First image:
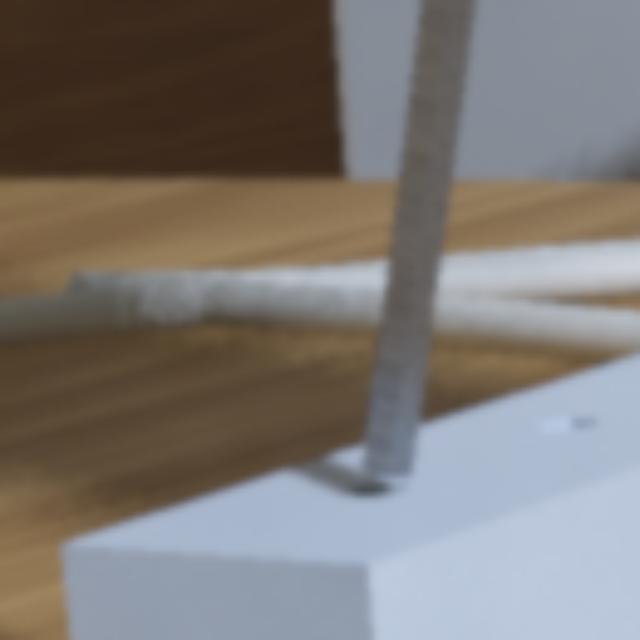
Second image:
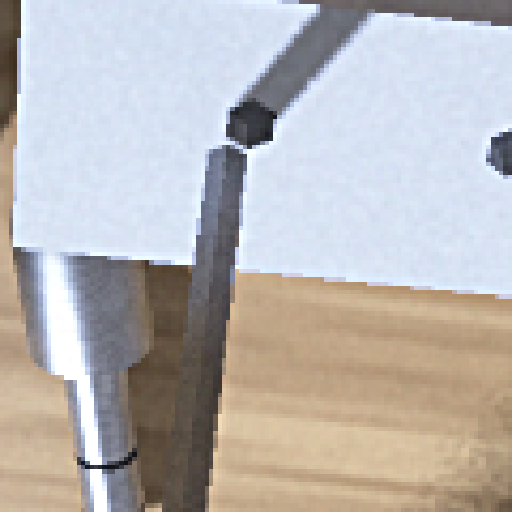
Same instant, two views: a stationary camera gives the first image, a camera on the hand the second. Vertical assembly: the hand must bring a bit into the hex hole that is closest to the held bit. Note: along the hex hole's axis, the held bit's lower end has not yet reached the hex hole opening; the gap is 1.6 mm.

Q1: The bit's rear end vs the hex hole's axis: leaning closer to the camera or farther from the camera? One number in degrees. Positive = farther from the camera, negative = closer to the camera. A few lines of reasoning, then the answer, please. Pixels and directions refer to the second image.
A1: If it were straight, the bit would be seen about 29° from end-on
It's seen about 45° from end-on
Its rear end leans 45 - 29 = 16° farther from the camera, so its tip points closer to the camera
=> 16
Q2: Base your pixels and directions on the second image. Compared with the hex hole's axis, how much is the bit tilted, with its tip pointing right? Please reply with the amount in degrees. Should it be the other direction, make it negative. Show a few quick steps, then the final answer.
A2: Tip at (227, 158)
30 mm back along its center line: (186, 491)
If it were straight, that would be at (230, 401)
The difference has a component of 47.4 px left
At about 15.64 px/mm, that's 47.4 / 15.64 = 3.0 mm
Its rear end leans asin(3.0 / 30) = 6° that way, so its tip points right
=> 6
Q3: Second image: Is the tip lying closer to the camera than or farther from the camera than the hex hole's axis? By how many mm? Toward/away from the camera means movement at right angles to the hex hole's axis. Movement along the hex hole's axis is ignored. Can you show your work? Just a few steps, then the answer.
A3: The second image: tip at (227, 158), hex hole at (251, 124)
The first image: tip at (387, 469), hex hole at (375, 489)
Let g be the gap along the axis, d the offset away from the second image's camera, and s the offset to the right in the second image
s ≈ -1.8 mm
In the second image it looks 2.3 mm out along the axis: 0.46 g + 0.89 d + 0.01 s = 2.3
In the first image it looks 1.1 mm out along the axis: 0.98 g - 0.09 d + 0.16 s = 1.1
Solving: g = 1.6 mm, d = 1.8 mm
=> 1.8 mm farther
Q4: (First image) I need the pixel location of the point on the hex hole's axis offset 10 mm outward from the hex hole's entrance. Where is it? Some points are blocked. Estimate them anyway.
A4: (363, 314)
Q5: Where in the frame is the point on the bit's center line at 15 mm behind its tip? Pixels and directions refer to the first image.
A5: (420, 214)
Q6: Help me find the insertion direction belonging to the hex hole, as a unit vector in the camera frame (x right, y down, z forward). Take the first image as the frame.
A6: [0.10, 0.93, 0.36]
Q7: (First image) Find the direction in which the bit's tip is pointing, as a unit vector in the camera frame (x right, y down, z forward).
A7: [-0.07, 0.82, 0.57]
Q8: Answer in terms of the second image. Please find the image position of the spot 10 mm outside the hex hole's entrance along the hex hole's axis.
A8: (253, 195)
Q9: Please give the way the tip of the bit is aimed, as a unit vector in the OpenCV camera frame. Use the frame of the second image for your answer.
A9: [0.09, -0.88, 0.47]
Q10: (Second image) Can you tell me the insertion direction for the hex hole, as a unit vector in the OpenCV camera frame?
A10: [0.00, -0.72, 0.70]
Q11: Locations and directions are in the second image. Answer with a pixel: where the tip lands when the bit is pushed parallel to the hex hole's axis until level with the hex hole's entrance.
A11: (227, 148)
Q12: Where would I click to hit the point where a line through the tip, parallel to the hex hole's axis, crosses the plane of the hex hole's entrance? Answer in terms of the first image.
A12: (389, 496)
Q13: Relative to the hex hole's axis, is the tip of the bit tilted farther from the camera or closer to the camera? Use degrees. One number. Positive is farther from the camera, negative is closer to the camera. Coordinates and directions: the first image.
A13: 13
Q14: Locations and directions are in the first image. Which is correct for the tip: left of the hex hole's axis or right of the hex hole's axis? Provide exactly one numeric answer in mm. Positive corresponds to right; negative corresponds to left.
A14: 0.7
